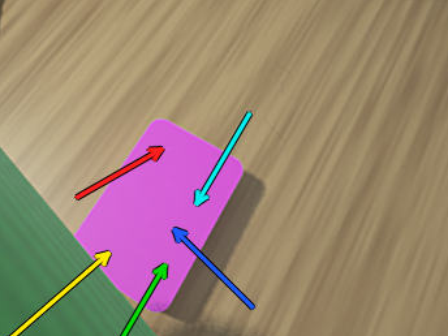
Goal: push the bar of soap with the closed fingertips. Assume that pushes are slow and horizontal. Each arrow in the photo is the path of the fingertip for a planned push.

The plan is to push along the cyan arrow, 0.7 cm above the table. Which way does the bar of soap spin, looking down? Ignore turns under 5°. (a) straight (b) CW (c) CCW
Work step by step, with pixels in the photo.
The push goes from (249, 114) to (197, 203).
In the photo, it goes mostly down.
The center of mass is at (158, 211).
The push's line passes right of the center of mass.
Pushing down, right of the center of mass, turns it clockwise.
Answer: b
